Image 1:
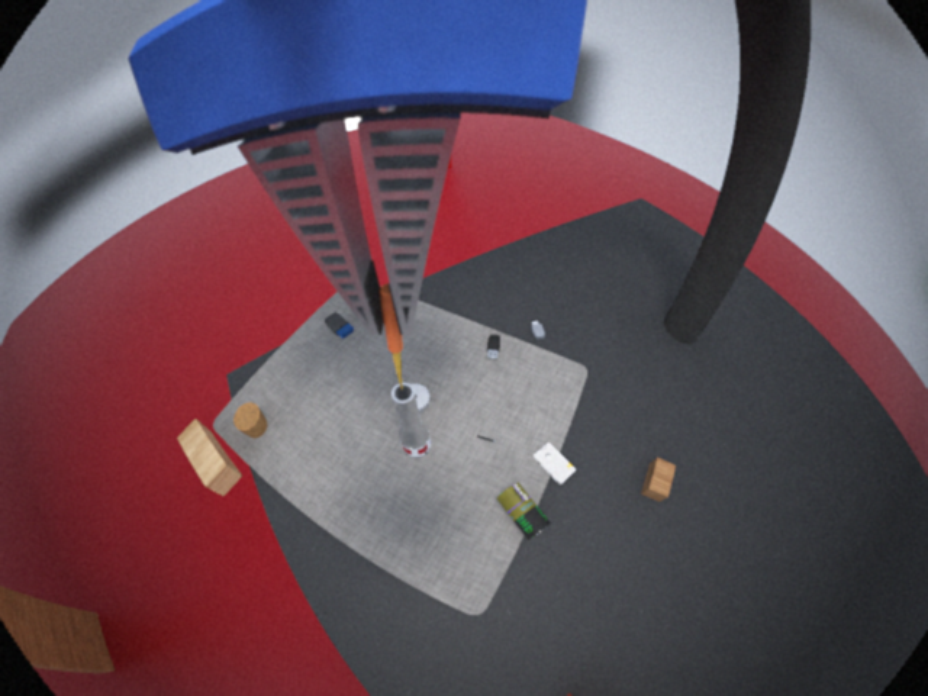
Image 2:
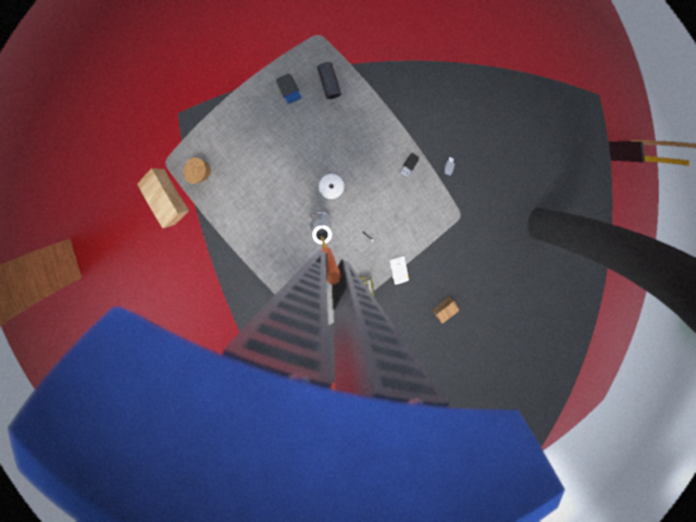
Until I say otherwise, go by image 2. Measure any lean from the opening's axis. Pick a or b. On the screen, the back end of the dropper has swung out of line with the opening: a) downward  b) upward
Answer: a

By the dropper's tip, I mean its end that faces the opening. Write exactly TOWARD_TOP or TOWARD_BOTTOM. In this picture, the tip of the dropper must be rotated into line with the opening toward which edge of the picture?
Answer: TOWARD_BOTTOM

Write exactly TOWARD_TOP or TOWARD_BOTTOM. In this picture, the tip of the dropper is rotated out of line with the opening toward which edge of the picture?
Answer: TOWARD_TOP

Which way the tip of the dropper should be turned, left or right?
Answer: It should be turned to the right.
